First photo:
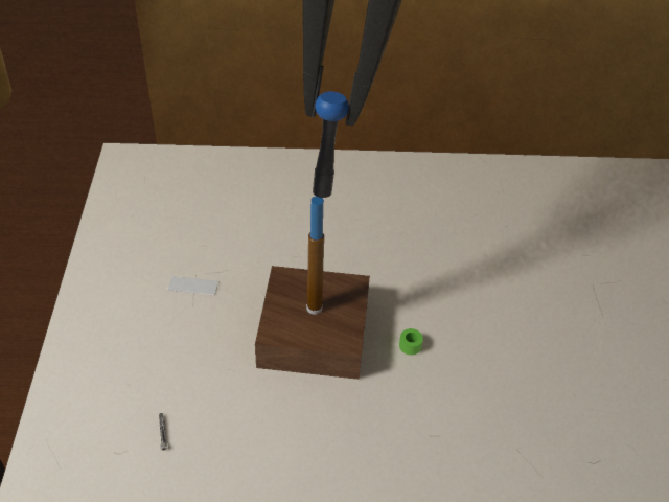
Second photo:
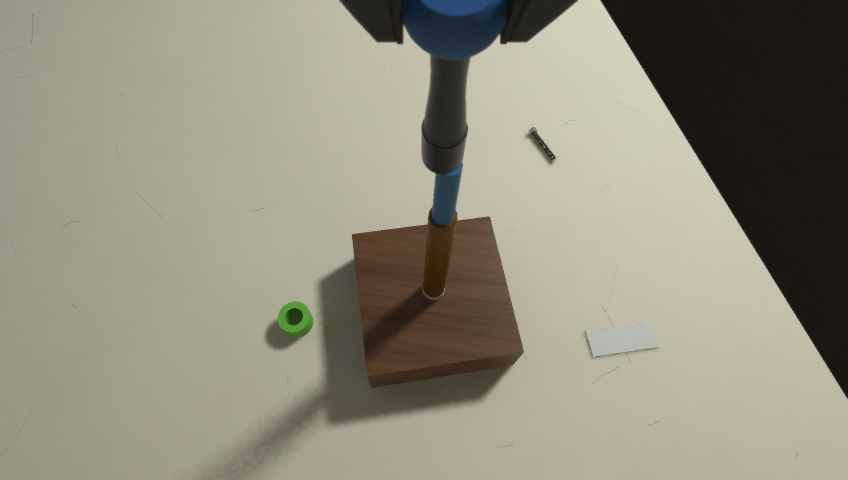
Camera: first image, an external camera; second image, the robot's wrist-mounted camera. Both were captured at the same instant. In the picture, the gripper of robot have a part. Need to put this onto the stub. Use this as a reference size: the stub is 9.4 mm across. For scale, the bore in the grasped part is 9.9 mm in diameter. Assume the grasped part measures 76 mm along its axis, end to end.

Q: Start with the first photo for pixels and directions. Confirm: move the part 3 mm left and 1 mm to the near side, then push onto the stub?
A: No. Tilt the part's rear end 4.1 degrees left and 8.9 degrees to the near side, pivoting on its leading end. Then make that move, and guide it straight on.

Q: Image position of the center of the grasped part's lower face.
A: (322, 192)

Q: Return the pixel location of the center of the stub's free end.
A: (317, 200)

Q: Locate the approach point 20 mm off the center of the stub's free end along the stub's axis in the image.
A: (317, 179)

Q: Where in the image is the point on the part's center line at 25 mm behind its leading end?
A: (325, 162)

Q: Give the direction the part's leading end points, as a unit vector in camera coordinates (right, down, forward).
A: [-0.11, 0.79, 0.61]

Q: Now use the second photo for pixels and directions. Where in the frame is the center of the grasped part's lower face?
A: (442, 155)

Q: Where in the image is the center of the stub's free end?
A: (449, 164)

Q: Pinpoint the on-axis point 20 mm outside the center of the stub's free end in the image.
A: (454, 127)

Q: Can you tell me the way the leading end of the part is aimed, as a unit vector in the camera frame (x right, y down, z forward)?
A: [0.00, 0.29, 0.96]

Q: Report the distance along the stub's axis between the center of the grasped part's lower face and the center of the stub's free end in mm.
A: 7 mm

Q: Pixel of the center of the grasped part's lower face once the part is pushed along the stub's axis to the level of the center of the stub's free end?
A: (441, 167)

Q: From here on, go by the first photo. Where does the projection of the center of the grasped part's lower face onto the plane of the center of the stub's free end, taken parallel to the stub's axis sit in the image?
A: (321, 199)

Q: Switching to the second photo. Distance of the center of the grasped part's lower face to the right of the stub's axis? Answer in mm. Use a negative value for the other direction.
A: -3
